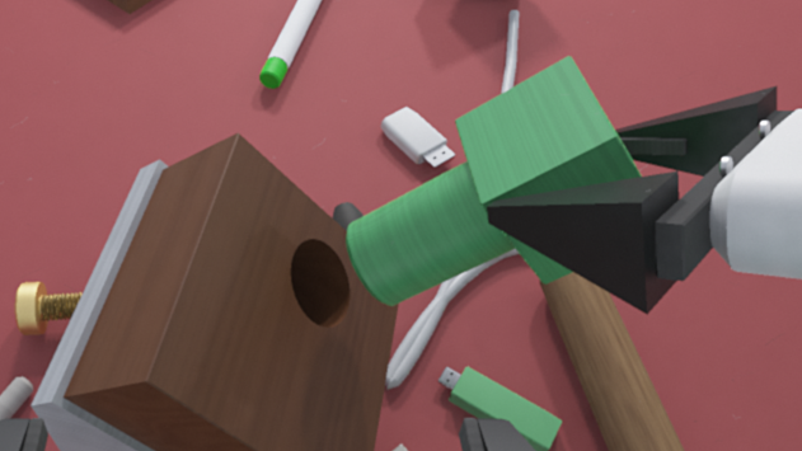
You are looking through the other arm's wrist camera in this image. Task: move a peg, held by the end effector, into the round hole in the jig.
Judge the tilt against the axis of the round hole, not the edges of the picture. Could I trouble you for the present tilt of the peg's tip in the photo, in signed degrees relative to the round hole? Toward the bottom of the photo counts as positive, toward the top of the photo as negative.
+10.6°
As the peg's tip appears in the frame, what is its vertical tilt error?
Tip tilted down
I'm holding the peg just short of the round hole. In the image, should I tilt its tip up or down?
Up
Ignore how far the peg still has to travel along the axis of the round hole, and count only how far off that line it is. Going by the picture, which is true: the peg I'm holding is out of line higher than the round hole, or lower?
higher
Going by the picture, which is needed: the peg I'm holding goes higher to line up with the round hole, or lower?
lower
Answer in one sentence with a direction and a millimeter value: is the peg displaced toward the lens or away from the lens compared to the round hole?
It is displaced 5 mm away from the lens.
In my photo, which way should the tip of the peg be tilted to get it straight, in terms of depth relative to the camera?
Away from the camera
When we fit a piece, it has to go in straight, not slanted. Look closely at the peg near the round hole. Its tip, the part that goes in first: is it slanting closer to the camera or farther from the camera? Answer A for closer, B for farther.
A
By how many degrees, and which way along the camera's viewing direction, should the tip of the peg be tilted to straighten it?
14.8° away from the camera
